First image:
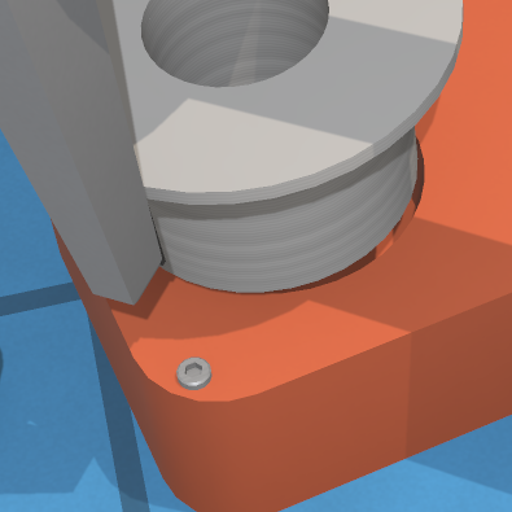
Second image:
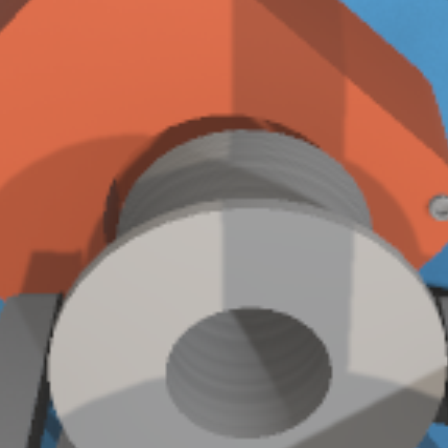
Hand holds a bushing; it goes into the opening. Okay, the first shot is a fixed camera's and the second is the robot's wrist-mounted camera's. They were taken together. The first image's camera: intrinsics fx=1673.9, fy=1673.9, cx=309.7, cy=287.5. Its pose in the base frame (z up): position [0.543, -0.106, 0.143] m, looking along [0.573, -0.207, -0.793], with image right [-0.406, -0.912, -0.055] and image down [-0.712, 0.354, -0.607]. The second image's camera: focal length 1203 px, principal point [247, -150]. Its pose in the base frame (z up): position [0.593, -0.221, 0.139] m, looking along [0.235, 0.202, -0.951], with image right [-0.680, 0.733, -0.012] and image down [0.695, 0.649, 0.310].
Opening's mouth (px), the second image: [229, 227]
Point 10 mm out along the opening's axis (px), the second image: [228, 270]
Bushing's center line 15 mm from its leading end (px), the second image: [246, 312]
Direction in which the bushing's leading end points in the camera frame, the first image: [0.11, 0.60, 0.79]
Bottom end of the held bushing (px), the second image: [244, 239]
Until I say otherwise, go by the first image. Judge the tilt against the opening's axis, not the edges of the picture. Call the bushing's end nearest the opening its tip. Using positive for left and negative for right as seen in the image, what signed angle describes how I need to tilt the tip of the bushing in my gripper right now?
3°
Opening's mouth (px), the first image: [273, 173]
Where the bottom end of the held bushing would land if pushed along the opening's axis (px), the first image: [267, 187]
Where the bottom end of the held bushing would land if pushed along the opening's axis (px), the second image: [245, 226]
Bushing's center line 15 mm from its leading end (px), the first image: [248, 86]
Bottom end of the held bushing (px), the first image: [266, 170]
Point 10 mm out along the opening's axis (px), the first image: [267, 119]
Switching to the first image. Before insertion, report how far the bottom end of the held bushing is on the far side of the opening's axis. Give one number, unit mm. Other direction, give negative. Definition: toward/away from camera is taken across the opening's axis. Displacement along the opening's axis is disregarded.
-2.1
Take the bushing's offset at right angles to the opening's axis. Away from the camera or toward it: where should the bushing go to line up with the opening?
Away from it
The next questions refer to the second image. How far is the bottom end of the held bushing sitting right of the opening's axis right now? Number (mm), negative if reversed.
2.3
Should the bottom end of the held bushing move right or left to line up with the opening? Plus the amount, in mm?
2.3 mm left
